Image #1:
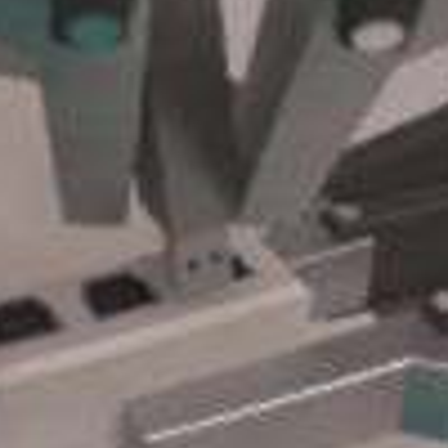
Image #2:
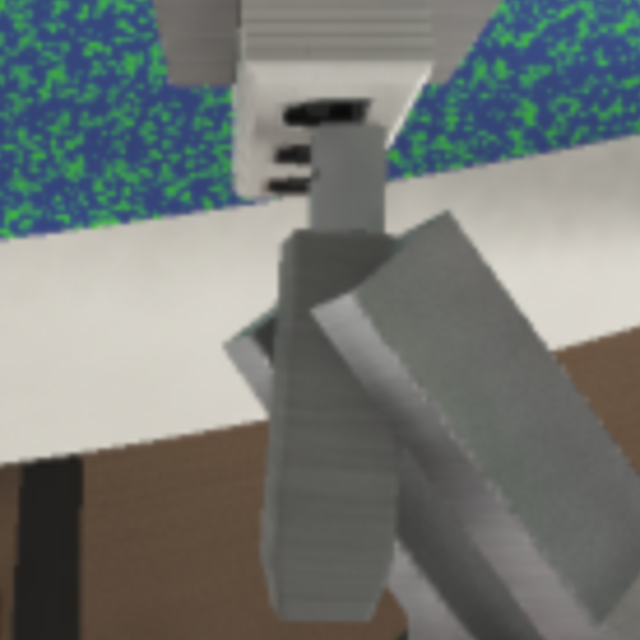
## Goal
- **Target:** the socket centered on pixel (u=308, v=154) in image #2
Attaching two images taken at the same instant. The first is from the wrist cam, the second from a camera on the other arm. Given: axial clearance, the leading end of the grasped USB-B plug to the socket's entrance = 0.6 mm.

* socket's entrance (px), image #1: (117, 293)
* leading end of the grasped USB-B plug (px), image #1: (197, 283)
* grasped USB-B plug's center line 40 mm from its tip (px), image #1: (165, 17)
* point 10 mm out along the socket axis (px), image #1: (115, 234)
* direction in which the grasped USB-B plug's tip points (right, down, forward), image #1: [0.17, 0.87, 0.46]
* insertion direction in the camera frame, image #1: [0.07, 0.87, 0.50]
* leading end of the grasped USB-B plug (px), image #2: (348, 130)
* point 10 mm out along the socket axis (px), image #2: (310, 235)
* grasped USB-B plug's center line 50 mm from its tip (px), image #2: (322, 587)
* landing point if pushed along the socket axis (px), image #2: (347, 125)
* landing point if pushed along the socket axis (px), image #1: (197, 286)
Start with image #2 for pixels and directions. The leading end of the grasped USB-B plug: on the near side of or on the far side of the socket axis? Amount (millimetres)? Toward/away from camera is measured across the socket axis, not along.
near side, 10.5 mm
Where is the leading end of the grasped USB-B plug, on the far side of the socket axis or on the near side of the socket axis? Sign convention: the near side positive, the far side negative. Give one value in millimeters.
10.5
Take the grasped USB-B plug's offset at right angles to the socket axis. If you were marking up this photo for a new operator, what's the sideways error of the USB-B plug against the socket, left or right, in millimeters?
Right, 4.7 mm
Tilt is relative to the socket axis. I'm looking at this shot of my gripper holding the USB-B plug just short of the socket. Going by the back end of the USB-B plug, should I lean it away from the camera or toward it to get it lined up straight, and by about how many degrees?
Toward the camera, 4°
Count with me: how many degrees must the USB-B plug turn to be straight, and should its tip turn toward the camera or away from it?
4 degrees, away from the camera.
